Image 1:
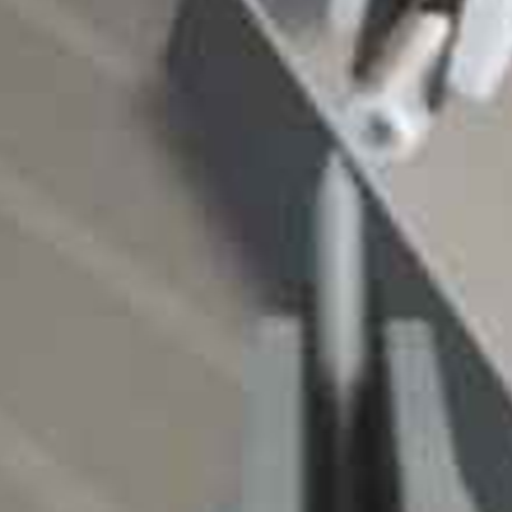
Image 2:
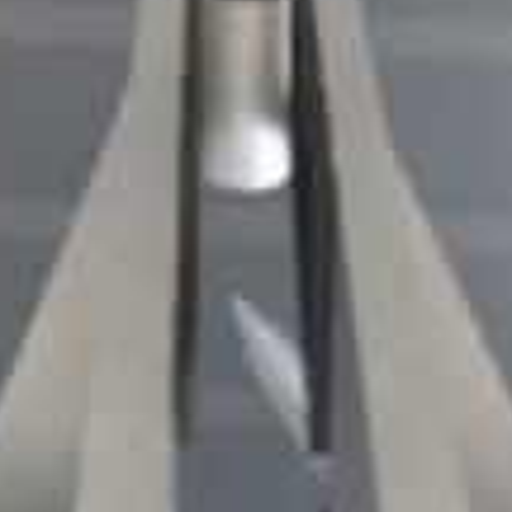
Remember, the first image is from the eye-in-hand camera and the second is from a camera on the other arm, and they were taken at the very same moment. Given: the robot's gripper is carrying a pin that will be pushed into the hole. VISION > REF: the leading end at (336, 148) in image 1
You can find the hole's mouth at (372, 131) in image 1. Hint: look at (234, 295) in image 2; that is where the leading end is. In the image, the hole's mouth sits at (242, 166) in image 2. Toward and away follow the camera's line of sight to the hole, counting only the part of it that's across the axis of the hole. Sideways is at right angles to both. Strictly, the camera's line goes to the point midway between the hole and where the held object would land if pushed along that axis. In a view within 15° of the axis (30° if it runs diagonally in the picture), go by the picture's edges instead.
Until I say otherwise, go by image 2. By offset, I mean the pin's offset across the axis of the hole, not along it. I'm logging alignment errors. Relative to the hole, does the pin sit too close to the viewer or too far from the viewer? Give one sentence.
It sits too close to the viewer.
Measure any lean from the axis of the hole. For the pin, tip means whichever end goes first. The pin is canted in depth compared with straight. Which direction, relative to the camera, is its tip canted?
Toward the camera
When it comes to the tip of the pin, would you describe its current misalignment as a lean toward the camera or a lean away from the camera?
Toward
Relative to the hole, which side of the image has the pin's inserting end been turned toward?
Left
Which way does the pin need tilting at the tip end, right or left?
Right
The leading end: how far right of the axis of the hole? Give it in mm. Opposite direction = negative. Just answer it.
-0.6
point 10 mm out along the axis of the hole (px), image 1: (331, 187)
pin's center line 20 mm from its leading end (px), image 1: (339, 330)
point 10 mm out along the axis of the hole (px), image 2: (241, 271)
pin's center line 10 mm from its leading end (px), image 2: (285, 379)
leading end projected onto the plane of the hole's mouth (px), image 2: (235, 192)
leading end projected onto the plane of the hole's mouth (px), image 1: (375, 96)
